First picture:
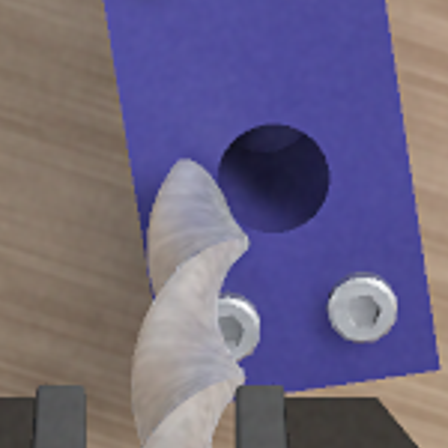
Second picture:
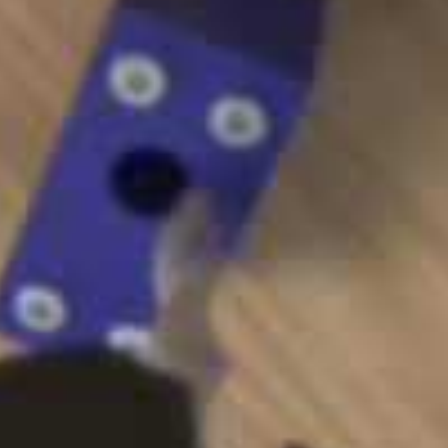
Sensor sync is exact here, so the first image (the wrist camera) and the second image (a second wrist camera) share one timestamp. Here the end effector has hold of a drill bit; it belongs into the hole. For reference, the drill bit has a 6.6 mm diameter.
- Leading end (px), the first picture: x=201, y=200
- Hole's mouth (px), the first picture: x=273, y=178
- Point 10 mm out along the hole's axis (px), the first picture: x=279, y=228
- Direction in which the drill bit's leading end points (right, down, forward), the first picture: [0.04, -0.27, 0.96]
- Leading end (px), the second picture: x=196, y=220
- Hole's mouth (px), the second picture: x=150, y=182
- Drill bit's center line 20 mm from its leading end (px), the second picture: x=191, y=332
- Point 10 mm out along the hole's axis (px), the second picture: x=131, y=241
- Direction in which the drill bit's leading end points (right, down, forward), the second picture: [0.06, -0.33, 0.94]
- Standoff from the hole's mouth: 3 mm
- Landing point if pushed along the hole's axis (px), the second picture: x=200, y=205
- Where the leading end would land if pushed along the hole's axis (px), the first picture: x=201, y=187
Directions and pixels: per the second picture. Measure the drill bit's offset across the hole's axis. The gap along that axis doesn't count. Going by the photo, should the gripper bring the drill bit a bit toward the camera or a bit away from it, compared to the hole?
A bit toward the camera, 1 mm.
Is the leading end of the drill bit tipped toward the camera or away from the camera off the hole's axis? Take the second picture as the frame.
Away
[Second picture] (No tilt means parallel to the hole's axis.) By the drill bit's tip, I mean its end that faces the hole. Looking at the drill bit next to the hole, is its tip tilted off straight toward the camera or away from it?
Its tip is tilted off away from the camera.
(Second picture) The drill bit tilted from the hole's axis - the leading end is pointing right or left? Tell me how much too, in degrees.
Left, 5 degrees
